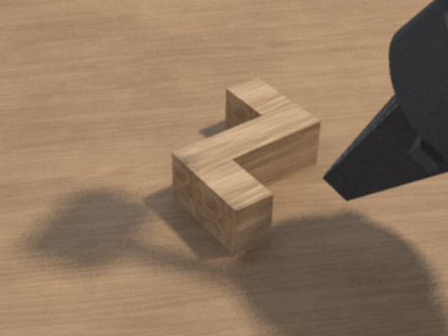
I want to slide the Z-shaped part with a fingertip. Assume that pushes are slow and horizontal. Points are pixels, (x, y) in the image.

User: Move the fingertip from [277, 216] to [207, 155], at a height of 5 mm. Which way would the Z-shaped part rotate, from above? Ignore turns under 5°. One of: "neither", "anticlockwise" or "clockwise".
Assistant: clockwise
